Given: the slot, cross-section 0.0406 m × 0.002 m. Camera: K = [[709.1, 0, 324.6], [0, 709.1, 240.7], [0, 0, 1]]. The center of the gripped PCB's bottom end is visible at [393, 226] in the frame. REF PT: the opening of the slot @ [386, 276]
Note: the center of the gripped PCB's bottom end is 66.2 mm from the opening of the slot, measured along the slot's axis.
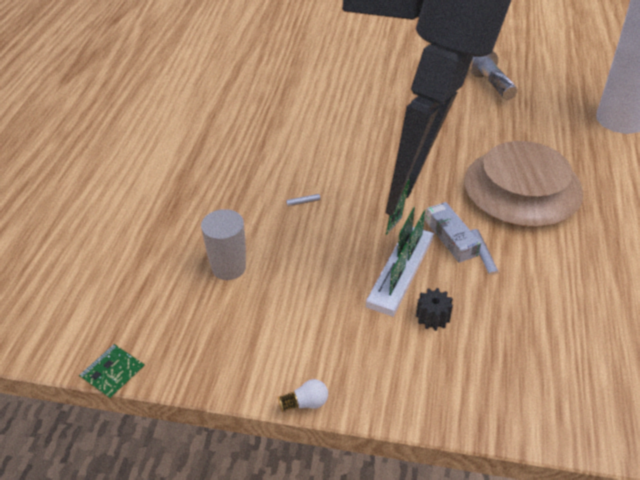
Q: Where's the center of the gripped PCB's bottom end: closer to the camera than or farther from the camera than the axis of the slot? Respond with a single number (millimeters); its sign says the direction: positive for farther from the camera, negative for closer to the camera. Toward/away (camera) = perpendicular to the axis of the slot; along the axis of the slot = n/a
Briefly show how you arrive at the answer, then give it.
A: Bottom at [393, 226], slot at [386, 276]
Gap along the axis ≈ 66.2 mm
Pushed straight in, it lands at [389, 277]
Its miss has a component of 0.2 px closer to the camera
Scale that way ≈ 0.79 px/mm
Offset = 0.2 / 0.79 = 0.3 mm
Answer: -0.3

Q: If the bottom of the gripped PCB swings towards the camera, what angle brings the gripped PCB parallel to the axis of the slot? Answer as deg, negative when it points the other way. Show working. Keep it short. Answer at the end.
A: Bottom at [393, 226]
20 mm back along its center line: [398, 205]
If it were straight, that would be at [395, 209]
The difference has a component of 4.9 px farther from the camera
At about 0.79 px/mm, that's 4.9 / 0.79 = 6.2 mm
Its top leans asin(6.2 / 20) = 18° that way, so its bottom points closer to the camera
Answer: -18

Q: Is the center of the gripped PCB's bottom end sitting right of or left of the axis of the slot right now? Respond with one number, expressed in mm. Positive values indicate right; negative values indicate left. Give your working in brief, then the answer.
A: Bottom at [393, 226], slot at [386, 276]
Gap along the axis ≈ 66.2 mm
Pushed straight in, it lands at [389, 277]
Its miss has a component of 2.8 px right
Scale that way ≈ 1.07 px/mm
Offset = 2.8 / 1.07 = 2.6 mm
Answer: 2.6

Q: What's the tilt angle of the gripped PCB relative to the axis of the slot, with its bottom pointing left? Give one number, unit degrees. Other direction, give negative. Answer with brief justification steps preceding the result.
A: Bottom at [393, 226]
20 mm back along its center line: [398, 205]
If it were straight, that would be at [395, 209]
The difference has a component of 2.4 px right
At about 1.18 px/mm, that's 2.4 / 1.18 = 2.0 mm
Its top leans asin(2.0 / 20) = 6° that way, so its bottom points left
Answer: 6
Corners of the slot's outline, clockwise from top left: [393, 262], [395, 262], [379, 292], [377, 291]
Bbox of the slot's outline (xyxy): [377, 262, 395, 292]
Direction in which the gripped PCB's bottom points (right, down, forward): [-0.13, 0.88, 0.46]
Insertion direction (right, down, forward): [0.01, 0.70, 0.71]
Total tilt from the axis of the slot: 19°
